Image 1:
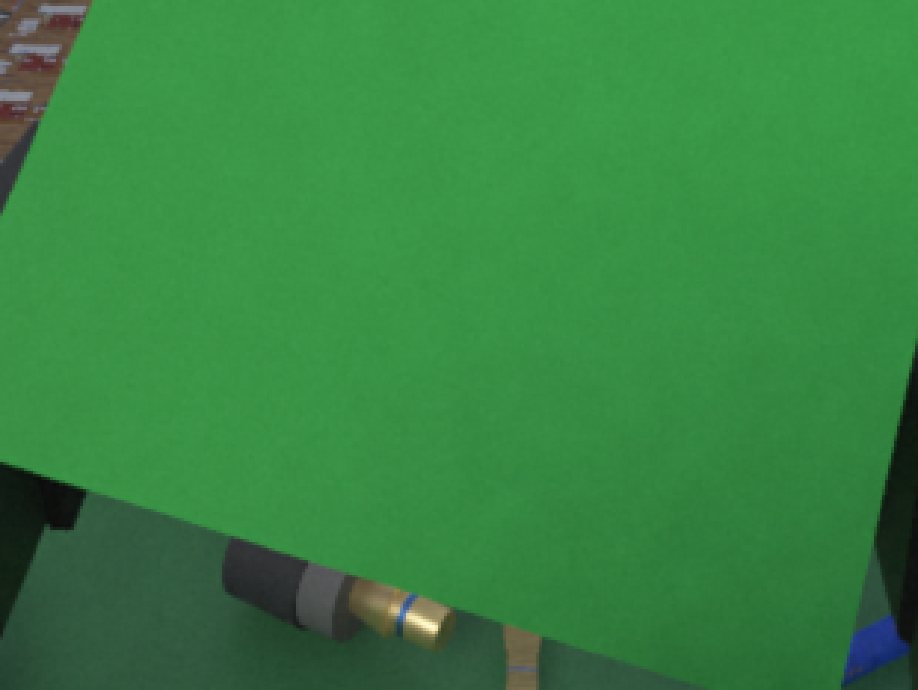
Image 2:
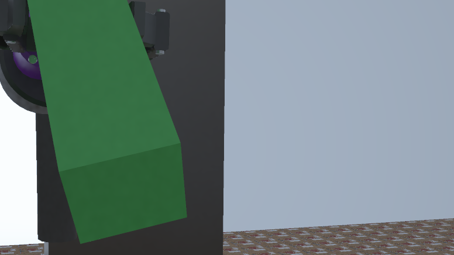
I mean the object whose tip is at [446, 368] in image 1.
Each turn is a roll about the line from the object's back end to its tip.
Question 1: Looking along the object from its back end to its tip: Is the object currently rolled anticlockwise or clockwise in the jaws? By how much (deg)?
17 degrees clockwise
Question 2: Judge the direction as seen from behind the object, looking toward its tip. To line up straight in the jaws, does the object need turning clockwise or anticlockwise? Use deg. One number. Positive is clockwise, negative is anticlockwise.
-17
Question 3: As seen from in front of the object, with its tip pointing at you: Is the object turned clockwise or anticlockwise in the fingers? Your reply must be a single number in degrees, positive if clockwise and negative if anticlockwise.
-17
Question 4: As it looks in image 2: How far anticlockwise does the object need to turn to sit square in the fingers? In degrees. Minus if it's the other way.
-17
